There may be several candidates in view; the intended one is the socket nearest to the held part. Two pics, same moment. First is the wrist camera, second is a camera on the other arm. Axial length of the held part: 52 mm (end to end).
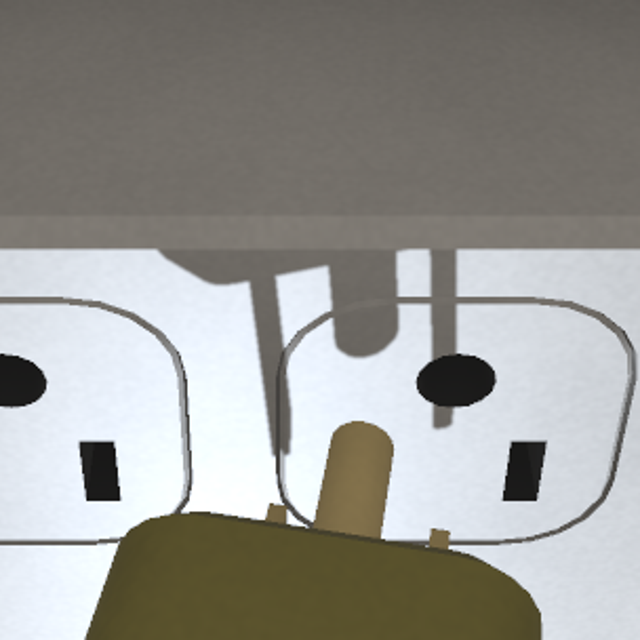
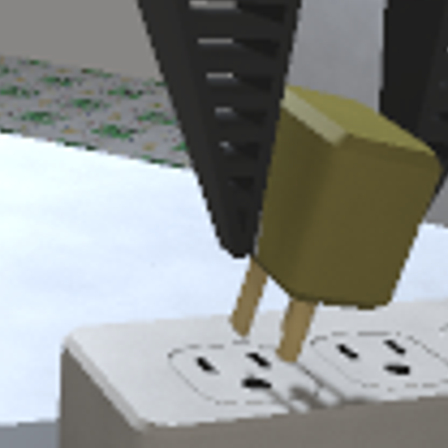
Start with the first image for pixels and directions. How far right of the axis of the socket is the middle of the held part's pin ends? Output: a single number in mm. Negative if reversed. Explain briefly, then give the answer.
Tip at (360, 495), socket at (450, 430)
Gap along the axis ≈ 4.8 mm
Pushed straight in, it lands at (357, 444)
Its miss has a component of 94.0 px left
Scale that way ≈ 12.56 px/mm
Offset = 94.0 / 12.56 = 7.5 mm
Answer: -7.5

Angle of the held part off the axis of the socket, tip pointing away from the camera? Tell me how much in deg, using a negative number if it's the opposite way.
7

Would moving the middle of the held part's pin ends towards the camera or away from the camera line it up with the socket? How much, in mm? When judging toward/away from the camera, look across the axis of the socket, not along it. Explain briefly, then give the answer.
The first image: tip at (360, 495), socket at (450, 430)
The second image: tip at (273, 345), socket at (243, 372)
Let g be the gap along the axis, d the offset away from the first image's camera, and s the offset to the right in the first image
s ≈ -7.5 mm
In the first image it looks 4.1 mm out along the axis: 0.79 g + 0.62 d + 0.03 s = 4.1
In the second image it looks 5.7 mm across the axis (right is positive): -0.56 d - 0.83 s = 5.7
Solving: g = 4.7 mm, d = 0.9 mm
Answer: 0.9 mm towards

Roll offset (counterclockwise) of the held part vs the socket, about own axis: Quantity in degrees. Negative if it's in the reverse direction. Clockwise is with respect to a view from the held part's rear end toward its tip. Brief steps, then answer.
Across its tip, its midline runs from (270, 481) to (452, 509)
Matched to the socket, that would run from (270, 481) to (452, 509)
So it's rolled about 0°
Answer: 0
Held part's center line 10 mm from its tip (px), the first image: (341, 604)
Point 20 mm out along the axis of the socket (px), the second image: (253, 282)
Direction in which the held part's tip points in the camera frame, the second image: [-0.32, 0.87, 0.38]
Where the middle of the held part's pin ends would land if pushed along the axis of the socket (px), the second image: (271, 366)

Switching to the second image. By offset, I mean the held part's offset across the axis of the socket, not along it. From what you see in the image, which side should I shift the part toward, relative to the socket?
The left

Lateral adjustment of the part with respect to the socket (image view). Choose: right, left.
Left
